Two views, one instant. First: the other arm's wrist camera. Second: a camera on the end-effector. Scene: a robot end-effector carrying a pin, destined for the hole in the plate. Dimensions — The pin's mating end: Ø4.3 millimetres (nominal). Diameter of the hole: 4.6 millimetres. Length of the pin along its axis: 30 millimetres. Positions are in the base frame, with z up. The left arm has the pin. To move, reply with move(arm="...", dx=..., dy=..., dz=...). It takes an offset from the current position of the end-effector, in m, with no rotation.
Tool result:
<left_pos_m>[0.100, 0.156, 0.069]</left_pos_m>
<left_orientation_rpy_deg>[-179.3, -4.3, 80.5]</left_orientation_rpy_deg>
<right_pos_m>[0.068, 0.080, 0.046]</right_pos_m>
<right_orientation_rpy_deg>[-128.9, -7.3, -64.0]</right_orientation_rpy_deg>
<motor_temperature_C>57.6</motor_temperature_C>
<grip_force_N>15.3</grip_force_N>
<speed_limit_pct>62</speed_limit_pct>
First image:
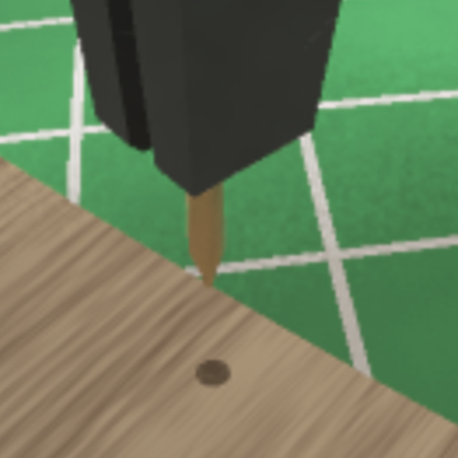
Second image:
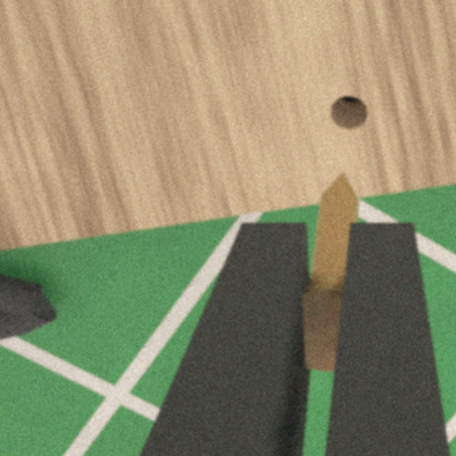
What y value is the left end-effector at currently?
0.156 m
